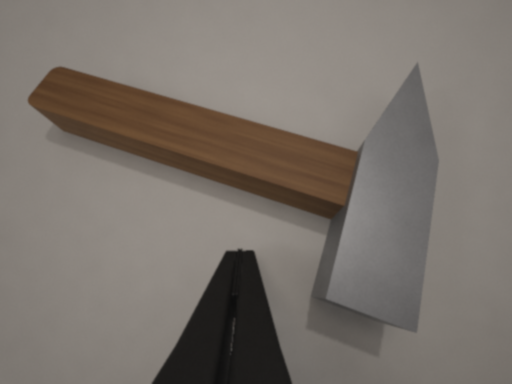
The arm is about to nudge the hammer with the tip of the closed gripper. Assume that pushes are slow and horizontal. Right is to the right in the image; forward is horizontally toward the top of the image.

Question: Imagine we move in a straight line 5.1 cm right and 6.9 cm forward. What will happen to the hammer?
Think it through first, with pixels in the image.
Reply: The push goes from (240, 259) to (336, 129).
In the image, it goes mostly up.
The center of mass is at (359, 196). Projected to the push's height, it's at (354, 200).
The push's line passes left of the center of mass.
Pushing up, left of the center of mass, turns it clockwise.
Answer: It slides, and turns clockwise by about 35° (seen from above).

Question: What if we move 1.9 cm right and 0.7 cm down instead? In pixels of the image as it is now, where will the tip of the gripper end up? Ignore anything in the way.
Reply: (280, 260)
